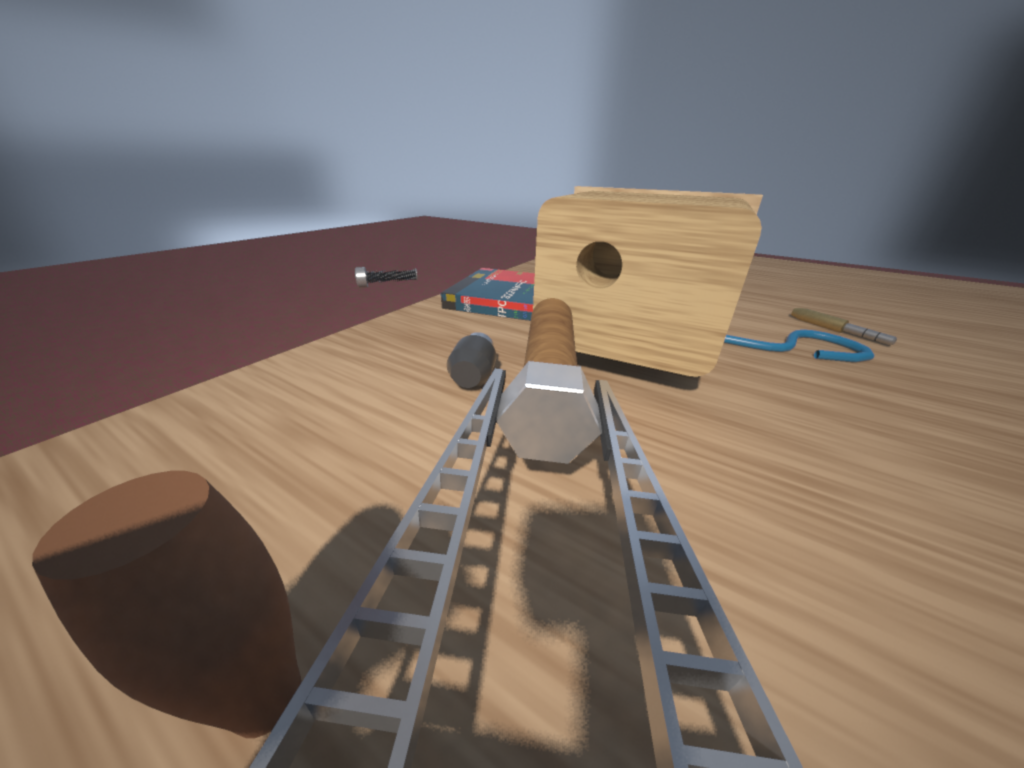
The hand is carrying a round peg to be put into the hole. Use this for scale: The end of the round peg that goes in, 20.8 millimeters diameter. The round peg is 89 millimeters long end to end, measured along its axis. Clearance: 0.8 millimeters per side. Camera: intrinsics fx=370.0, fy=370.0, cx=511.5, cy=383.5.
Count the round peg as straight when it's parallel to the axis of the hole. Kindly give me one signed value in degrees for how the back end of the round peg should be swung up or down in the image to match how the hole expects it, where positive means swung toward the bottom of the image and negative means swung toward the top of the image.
-1.6°

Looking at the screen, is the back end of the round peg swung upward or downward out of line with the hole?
downward

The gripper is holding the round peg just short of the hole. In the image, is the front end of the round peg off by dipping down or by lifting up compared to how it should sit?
up

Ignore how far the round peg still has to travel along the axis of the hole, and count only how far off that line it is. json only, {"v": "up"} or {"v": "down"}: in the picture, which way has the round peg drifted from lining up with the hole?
{"v": "down"}

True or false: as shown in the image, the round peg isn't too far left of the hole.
False

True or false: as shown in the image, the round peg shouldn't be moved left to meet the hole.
True

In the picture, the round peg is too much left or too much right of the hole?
Too much left

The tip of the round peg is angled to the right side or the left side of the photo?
It is angled to the left side.

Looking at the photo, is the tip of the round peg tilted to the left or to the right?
To the left.

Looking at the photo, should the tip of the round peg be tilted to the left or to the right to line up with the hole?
To the right.
